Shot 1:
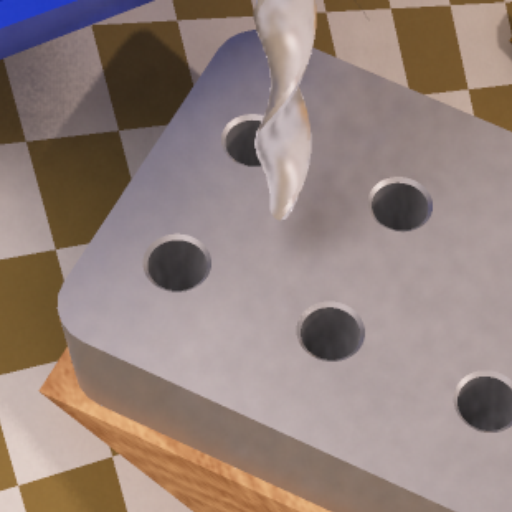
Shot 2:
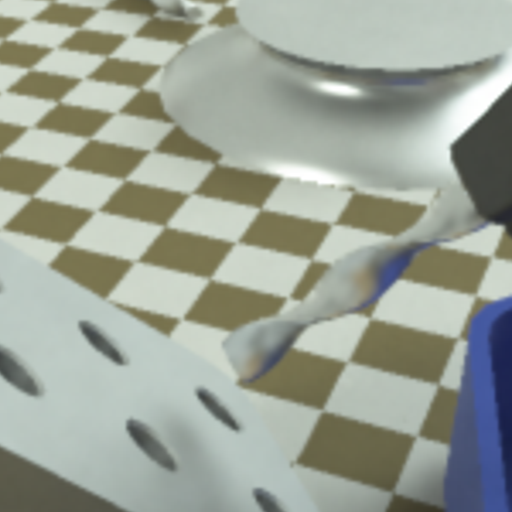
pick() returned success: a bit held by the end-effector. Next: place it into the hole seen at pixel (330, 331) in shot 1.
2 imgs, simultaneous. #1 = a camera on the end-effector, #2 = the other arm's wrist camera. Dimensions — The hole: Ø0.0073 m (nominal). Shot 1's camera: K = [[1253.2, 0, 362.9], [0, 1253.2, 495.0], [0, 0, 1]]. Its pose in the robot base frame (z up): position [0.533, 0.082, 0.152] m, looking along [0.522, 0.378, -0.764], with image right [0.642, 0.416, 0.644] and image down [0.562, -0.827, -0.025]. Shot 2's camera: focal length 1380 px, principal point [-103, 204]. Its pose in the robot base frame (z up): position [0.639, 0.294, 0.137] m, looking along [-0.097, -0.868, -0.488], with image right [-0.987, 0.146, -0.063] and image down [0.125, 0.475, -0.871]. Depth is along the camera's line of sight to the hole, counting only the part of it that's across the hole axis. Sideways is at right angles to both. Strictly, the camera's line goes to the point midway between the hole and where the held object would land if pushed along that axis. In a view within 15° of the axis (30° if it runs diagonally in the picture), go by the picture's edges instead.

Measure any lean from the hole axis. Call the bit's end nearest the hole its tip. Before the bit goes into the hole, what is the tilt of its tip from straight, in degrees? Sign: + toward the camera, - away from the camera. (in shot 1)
+13°
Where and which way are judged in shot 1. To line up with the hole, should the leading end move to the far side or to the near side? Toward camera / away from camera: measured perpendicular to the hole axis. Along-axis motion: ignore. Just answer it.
near side
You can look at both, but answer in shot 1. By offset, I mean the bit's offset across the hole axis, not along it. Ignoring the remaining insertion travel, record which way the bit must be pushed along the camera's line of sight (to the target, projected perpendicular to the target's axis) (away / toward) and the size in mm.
Toward, 11.4 mm
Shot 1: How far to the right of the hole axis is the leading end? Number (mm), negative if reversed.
-6.9
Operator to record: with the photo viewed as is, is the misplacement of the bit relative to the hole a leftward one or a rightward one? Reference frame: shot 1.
Leftward
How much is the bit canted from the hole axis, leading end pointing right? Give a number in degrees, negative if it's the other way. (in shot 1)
1
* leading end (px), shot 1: [281, 201]
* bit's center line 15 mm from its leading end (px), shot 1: [283, 94]
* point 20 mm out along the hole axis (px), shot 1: [341, 237]
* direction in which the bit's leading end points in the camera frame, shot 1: [-0.07, 0.58, 0.81]
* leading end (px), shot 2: [234, 362]
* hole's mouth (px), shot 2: [104, 342]
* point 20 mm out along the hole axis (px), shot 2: [207, 226]
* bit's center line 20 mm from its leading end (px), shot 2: [369, 270]
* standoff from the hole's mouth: 9.3 mm
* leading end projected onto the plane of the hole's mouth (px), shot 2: [185, 415]
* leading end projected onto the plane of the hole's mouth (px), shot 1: [280, 246]
